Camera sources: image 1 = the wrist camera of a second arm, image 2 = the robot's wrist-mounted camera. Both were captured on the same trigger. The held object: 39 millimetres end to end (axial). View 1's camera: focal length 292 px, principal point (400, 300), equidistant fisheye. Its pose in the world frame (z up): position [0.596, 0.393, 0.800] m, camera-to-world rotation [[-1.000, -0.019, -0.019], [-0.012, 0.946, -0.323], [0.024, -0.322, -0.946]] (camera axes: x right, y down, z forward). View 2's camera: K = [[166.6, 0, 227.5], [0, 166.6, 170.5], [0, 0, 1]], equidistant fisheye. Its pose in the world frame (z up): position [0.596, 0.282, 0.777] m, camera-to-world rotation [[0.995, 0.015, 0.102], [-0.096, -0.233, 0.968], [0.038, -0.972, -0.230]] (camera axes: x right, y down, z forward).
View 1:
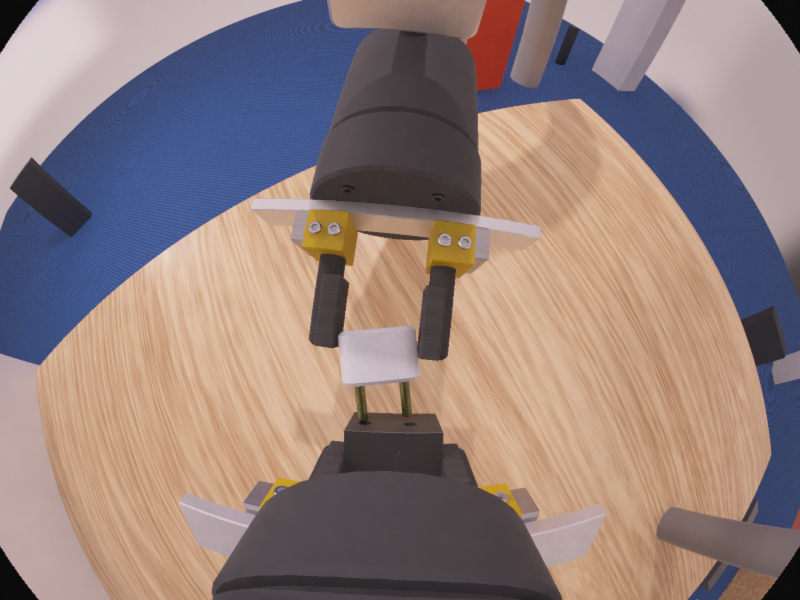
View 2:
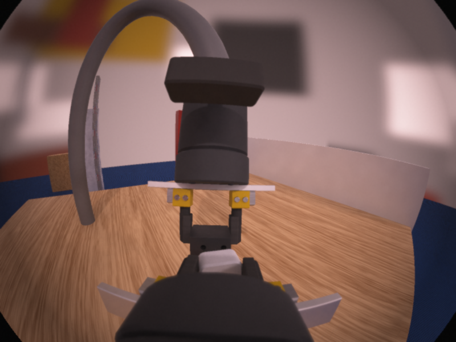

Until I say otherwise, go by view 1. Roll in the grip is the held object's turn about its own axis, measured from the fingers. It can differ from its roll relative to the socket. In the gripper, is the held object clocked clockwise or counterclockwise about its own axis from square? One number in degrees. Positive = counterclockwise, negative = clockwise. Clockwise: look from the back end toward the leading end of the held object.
5
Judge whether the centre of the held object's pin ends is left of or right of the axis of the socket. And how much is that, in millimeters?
1 mm left
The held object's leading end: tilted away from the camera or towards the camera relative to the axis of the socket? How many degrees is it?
0°
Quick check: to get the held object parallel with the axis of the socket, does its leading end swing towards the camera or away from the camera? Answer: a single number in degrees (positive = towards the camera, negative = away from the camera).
0
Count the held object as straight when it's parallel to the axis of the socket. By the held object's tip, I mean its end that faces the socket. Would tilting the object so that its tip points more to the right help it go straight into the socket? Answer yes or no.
no
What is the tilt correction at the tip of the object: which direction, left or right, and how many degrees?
Left, 7°
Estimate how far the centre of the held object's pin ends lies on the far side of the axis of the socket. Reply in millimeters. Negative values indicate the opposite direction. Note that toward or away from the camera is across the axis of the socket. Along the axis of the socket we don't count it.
4
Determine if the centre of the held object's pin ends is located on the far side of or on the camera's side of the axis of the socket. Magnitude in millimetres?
4 mm to the far side
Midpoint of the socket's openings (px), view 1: (387, 423)
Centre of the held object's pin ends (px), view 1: (385, 418)
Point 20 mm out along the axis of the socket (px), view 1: (388, 377)
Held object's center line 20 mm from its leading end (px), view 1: (380, 373)
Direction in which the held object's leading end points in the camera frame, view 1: [0.10, 0.99, -0.10]
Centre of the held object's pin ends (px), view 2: (214, 251)
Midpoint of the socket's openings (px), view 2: (213, 247)
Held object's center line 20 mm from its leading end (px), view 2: (217, 262)
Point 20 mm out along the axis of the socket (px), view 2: (213, 258)
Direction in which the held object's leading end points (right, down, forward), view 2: [-0.21, -0.01, 0.98]
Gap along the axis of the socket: 1 mm
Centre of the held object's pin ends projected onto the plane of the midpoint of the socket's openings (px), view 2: (214, 250)
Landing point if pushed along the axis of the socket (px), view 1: (385, 421)
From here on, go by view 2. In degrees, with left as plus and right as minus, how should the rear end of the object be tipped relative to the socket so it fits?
+7°
